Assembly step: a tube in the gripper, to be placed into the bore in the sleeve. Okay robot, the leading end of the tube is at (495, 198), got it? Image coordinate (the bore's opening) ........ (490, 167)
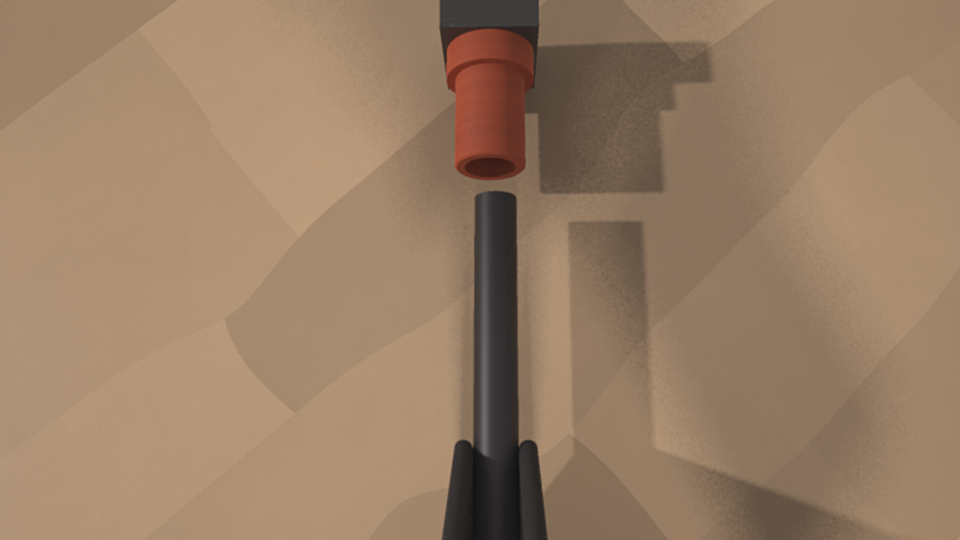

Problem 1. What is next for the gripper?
Shift the tube 1 mm left. Then push it straight in.
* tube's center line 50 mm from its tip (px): (496, 446)
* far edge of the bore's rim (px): (490, 177)
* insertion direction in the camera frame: [0.00, -0.96, 0.27]
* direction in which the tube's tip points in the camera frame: [0.00, -0.96, 0.27]

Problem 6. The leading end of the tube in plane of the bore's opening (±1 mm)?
no
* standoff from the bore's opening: 7 mm
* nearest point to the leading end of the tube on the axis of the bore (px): (490, 197)
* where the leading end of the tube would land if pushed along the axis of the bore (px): (495, 168)
